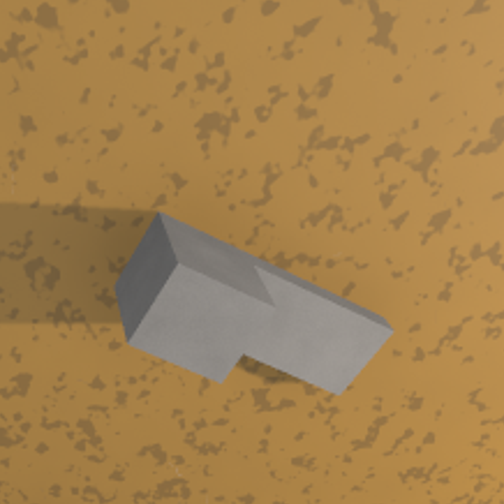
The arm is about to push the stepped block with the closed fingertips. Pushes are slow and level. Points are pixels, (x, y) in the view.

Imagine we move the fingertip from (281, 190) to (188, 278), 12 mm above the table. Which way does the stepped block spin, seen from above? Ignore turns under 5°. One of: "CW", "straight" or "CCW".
CCW
